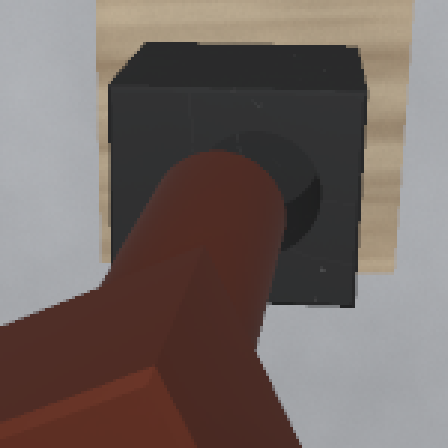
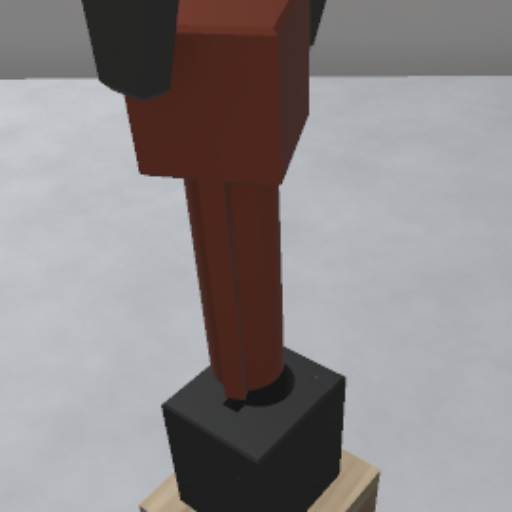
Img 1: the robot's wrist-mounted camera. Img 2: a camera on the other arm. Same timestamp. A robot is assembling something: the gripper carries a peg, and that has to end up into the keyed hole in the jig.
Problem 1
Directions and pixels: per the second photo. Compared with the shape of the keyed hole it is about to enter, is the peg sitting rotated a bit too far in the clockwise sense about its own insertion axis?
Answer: No

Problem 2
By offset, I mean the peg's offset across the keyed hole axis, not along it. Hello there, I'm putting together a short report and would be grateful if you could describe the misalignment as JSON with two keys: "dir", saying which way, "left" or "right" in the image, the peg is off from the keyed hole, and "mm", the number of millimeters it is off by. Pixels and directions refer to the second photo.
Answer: {"dir": "left", "mm": 3.5}

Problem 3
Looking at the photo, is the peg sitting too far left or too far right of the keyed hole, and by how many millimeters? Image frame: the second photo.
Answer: Too far left, 3.5 mm

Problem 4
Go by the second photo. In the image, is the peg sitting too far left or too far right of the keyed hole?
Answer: Left

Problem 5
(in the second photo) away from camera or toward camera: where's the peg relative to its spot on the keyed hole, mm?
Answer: toward camera, 4.4 mm

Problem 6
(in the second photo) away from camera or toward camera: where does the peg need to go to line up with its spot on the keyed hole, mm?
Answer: away from camera, 4.4 mm

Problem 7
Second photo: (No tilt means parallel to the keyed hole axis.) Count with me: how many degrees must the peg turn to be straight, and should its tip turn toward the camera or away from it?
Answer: 3.2 degrees, toward the camera.

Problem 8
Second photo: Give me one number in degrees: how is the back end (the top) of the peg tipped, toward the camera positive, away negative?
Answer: +3.2°

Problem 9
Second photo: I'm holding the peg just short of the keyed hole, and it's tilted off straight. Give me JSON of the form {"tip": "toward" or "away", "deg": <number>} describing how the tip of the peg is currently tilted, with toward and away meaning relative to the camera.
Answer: {"tip": "away", "deg": 3.2}
